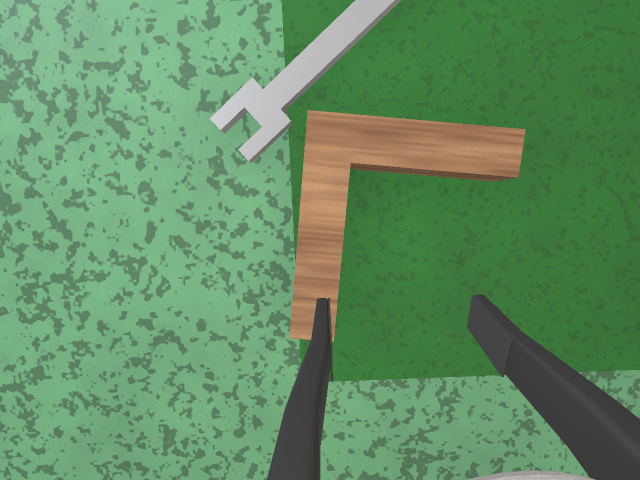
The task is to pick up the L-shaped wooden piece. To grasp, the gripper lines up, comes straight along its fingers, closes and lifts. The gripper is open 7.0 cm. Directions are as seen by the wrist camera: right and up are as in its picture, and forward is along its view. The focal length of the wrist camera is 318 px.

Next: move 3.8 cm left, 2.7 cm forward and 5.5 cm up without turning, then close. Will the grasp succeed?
Yes

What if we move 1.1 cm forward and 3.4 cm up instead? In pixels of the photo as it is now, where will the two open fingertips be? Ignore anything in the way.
(329, 246) and (459, 243)

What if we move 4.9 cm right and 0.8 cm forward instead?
(422, 311) and (556, 308)
